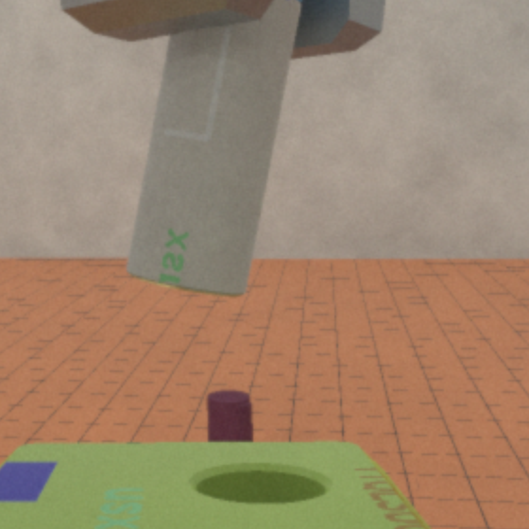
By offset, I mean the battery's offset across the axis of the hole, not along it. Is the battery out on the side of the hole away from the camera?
Yes
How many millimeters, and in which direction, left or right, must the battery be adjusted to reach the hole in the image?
6.2 mm, right
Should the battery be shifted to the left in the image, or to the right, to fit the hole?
It should be shifted to the right.
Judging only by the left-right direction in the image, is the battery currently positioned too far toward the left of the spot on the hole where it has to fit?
Yes
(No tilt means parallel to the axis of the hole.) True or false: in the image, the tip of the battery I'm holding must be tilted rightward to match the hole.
True
